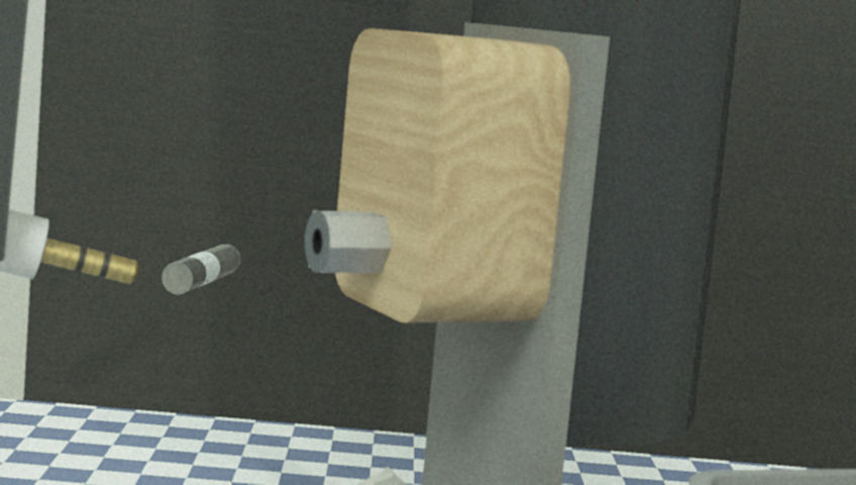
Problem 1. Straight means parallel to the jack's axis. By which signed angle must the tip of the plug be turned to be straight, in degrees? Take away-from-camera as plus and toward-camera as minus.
+8°

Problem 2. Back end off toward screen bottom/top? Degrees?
Toward screen top, 14°

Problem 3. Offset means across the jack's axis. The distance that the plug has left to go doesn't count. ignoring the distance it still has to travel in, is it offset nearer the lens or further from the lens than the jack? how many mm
further from the lens, 1 mm

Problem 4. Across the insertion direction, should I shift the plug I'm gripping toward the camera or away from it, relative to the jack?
I should shift it toward the camera.

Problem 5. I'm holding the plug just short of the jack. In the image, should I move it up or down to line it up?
up

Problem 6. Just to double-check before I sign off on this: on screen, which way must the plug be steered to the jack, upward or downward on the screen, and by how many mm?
Upward, 5 mm
